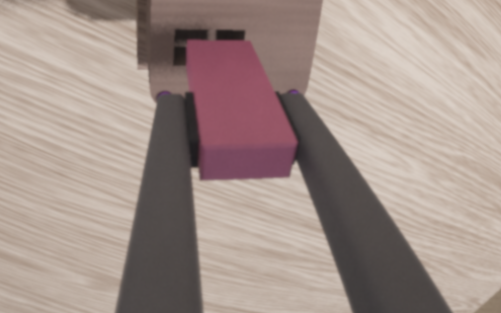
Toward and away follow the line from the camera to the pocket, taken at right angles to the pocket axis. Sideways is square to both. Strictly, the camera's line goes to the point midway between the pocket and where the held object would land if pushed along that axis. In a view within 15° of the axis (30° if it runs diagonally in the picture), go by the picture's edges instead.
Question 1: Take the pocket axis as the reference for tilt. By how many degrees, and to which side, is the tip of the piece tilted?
3° to the right
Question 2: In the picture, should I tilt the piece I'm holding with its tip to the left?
Yes
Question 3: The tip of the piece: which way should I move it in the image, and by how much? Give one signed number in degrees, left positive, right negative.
3°
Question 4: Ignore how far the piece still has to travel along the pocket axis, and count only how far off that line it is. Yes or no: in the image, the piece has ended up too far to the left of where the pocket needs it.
No
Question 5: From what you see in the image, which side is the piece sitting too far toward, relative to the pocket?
The right
